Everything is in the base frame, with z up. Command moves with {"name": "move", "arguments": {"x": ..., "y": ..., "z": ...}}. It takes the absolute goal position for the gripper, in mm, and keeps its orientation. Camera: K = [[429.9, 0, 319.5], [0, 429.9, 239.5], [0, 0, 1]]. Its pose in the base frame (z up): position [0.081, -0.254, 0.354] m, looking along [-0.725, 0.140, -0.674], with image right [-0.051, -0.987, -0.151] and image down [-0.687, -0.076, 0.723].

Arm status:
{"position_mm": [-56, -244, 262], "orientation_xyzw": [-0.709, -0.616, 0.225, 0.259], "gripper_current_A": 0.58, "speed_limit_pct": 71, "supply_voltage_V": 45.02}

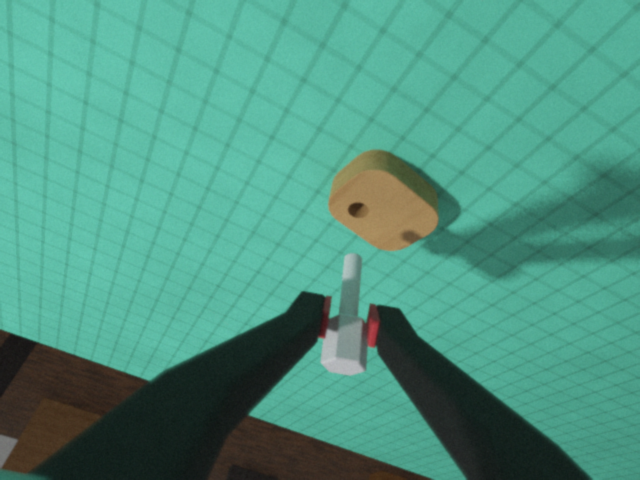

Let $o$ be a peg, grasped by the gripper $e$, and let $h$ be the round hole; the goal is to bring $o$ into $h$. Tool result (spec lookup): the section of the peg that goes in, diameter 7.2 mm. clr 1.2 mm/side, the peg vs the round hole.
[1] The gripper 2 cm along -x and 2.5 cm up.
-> {"name": "move", "arguments": {"x": -76, "y": -244, "z": 287}}

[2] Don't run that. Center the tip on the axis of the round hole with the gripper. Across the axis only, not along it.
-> {"name": "move", "arguments": {"x": -56, "y": -243, "z": 262}}
